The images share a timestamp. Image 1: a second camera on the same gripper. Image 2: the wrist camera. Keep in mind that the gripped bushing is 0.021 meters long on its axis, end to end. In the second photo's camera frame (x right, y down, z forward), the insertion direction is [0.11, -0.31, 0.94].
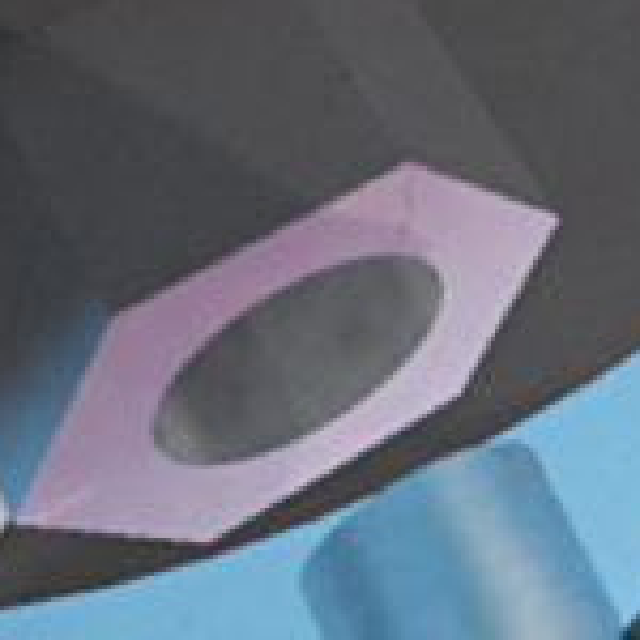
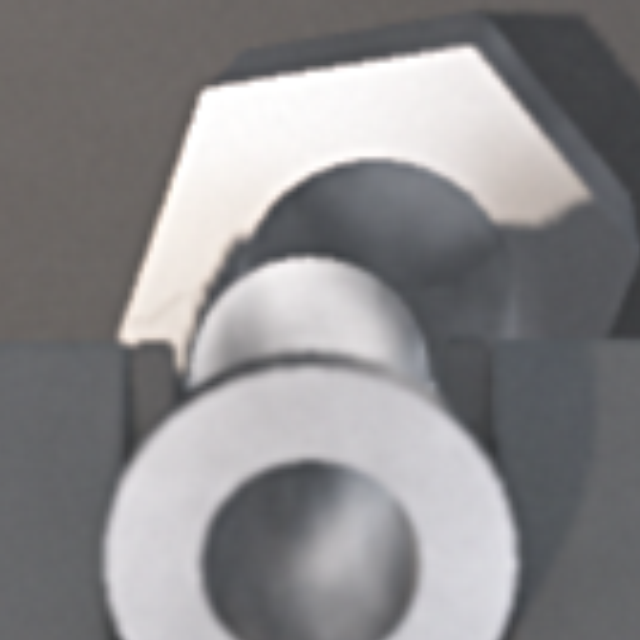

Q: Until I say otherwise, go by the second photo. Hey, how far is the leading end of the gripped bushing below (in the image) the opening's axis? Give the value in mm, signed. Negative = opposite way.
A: 0.9
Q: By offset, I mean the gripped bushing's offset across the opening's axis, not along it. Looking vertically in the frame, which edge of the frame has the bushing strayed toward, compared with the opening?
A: The bottom edge
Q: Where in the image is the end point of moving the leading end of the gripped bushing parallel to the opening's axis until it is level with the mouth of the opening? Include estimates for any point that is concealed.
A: (329, 318)
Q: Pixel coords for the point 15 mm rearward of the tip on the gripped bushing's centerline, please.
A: (310, 504)
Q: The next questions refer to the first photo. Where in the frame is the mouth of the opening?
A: (303, 360)
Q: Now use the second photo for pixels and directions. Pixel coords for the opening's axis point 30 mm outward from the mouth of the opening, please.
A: (304, 546)
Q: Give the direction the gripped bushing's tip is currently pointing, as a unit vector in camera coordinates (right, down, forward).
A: [0.03, -0.31, 0.95]
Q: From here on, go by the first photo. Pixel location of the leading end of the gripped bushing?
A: (420, 520)
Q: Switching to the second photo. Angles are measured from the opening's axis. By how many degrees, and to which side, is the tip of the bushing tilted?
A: 5° to the left
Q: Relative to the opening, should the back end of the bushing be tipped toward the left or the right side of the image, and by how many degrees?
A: Toward the left side, 5 degrees
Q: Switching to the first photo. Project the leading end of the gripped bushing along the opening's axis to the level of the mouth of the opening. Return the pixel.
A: (308, 328)
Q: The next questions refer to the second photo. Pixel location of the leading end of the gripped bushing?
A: (309, 374)
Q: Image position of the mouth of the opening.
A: (375, 297)
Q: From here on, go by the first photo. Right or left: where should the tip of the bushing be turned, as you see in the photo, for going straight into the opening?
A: left
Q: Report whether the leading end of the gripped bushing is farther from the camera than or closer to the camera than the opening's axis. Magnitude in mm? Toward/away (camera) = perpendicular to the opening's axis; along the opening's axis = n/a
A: 1.8 mm closer
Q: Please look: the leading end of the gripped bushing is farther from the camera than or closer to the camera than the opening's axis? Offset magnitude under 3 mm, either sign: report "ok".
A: ok
